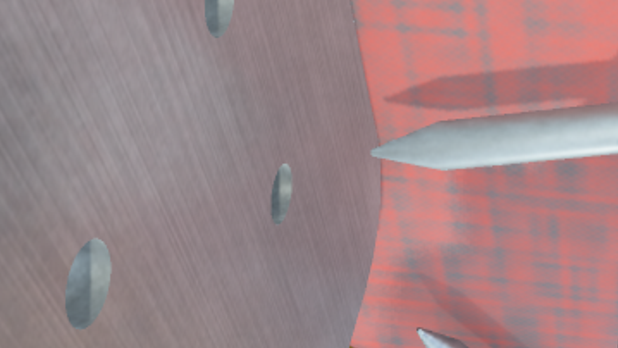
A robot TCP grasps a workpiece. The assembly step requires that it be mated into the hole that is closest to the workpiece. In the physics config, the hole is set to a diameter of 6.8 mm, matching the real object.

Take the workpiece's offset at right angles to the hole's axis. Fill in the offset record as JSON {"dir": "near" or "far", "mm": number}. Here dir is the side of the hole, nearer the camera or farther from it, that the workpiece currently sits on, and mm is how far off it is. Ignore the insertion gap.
{"dir": "far", "mm": 8.0}

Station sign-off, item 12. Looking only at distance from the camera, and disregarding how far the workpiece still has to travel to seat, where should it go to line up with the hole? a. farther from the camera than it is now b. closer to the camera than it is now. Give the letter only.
b

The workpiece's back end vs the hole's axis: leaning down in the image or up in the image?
Up

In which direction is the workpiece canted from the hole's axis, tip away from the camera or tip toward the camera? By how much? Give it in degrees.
11° away

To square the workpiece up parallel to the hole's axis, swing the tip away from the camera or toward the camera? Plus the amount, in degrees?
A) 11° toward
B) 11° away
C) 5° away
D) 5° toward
A

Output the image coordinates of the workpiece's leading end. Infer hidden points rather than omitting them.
(372, 152)

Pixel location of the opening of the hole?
(281, 194)

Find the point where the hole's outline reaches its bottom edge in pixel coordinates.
(277, 224)

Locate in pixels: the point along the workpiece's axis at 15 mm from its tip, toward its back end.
(493, 140)

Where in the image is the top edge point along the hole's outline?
(285, 163)

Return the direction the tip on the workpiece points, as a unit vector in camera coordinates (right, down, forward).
[-0.97, 0.10, 0.24]

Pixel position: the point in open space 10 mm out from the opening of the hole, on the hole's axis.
(370, 204)

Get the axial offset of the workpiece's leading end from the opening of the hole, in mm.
7.5

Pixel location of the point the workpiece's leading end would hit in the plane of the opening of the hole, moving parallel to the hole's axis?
(309, 145)

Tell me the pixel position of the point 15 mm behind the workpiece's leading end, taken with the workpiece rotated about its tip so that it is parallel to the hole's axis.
(498, 166)
